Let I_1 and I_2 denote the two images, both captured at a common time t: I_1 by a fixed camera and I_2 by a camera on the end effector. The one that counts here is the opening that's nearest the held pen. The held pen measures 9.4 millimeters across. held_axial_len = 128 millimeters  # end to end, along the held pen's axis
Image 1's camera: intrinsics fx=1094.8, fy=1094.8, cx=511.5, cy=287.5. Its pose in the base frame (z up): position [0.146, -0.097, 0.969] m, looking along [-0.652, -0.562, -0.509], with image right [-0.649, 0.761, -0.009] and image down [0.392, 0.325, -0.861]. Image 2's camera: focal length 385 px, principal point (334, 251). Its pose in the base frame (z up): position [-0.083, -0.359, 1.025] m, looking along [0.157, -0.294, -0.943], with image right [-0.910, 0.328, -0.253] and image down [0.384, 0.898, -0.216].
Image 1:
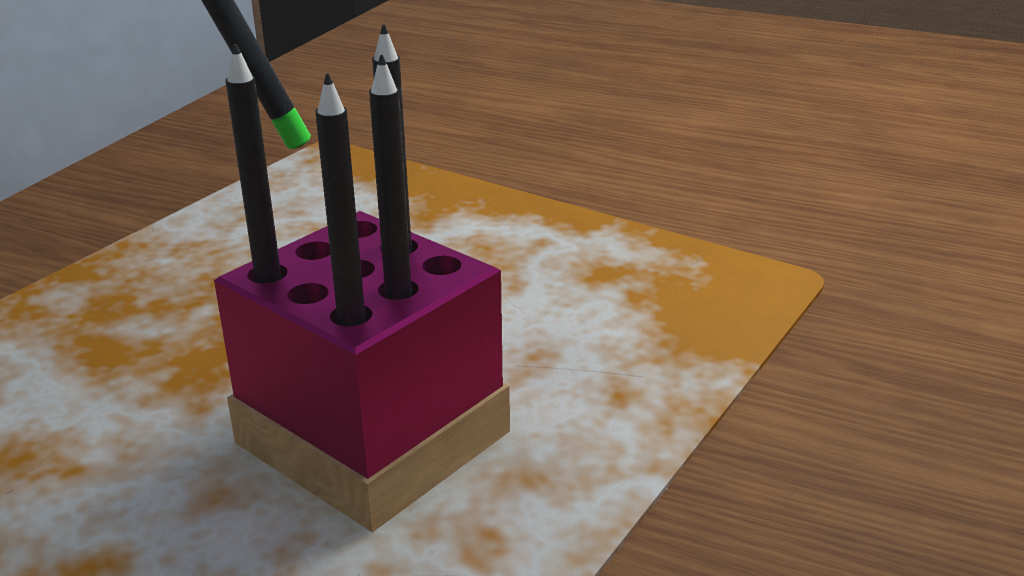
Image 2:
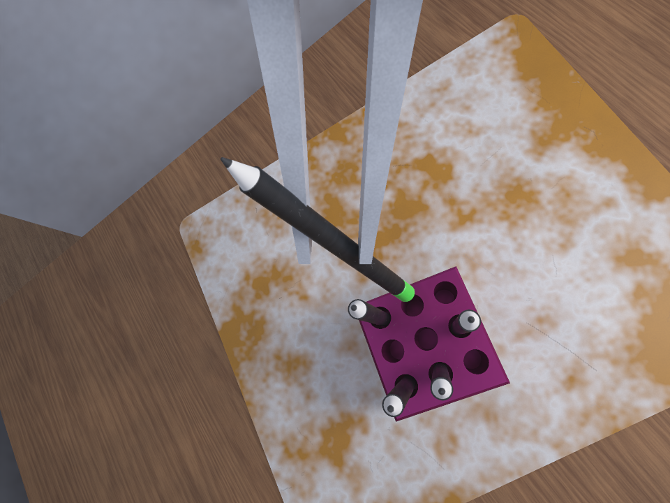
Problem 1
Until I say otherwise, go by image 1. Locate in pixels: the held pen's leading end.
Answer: (300, 144)
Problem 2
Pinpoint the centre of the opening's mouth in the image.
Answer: (314, 250)
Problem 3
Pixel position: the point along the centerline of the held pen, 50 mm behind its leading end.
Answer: (226, 14)
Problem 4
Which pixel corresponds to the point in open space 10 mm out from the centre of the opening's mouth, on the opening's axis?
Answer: (311, 226)
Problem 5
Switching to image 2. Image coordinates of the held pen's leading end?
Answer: (407, 293)
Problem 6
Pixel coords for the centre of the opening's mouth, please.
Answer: (412, 305)
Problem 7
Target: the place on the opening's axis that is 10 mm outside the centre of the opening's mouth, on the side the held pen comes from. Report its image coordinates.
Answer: (411, 303)
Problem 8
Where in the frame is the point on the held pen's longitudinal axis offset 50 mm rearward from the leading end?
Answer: (359, 258)
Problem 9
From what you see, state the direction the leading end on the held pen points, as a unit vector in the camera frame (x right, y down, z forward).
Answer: [0.56, 0.39, 0.74]
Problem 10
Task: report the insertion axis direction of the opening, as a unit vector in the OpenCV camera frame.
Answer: [0.25, 0.22, 0.94]
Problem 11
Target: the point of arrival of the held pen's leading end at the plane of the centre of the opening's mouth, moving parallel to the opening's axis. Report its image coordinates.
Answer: (412, 301)
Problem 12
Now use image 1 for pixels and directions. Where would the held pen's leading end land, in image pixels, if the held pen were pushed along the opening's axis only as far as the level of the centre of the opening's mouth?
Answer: (312, 247)
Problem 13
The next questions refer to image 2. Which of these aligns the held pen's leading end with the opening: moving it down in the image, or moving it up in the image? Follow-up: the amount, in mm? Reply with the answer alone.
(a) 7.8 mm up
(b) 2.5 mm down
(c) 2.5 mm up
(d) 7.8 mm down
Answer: b
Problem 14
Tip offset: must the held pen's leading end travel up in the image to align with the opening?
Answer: No
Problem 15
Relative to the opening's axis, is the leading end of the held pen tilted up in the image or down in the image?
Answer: Down
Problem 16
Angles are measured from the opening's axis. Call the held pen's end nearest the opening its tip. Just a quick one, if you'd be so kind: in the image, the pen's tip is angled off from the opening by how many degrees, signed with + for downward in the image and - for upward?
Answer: +12°
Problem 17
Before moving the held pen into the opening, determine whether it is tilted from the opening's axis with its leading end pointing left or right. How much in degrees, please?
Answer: Right, 20 degrees
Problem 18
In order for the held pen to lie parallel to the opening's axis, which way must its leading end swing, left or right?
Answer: Left
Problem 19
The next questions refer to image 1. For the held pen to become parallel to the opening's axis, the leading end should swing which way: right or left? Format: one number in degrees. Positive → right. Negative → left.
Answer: -23
